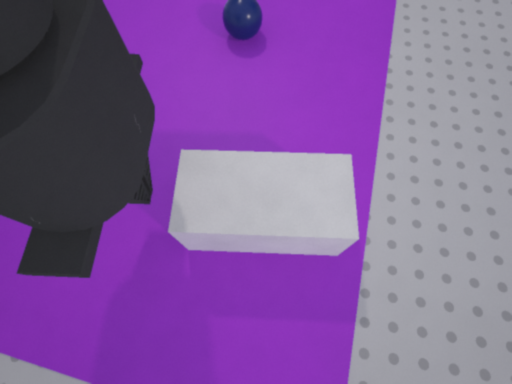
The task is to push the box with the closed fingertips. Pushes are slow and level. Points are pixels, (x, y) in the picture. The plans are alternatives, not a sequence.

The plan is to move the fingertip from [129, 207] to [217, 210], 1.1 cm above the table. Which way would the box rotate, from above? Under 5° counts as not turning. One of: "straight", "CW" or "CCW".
straight

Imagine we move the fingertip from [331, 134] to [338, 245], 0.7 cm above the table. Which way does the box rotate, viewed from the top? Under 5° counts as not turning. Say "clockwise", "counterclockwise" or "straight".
clockwise

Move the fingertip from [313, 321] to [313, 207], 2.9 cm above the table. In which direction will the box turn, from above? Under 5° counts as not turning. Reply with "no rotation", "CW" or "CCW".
CCW

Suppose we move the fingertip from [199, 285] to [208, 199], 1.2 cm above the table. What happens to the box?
It slides, and turns clockwise by about 40° (seen from above).

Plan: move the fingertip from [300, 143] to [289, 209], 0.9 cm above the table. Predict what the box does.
It slides, and turns clockwise by about 20° (seen from above).

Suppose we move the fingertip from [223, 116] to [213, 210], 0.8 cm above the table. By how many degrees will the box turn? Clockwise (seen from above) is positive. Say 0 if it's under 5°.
-36

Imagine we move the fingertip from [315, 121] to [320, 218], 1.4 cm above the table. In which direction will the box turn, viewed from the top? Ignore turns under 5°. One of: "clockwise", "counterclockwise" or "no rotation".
clockwise

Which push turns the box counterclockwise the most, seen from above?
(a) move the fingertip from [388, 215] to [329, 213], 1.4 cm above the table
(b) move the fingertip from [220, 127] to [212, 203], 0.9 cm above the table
(b)

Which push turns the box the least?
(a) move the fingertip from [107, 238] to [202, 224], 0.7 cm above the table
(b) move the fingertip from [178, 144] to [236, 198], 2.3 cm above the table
(a)
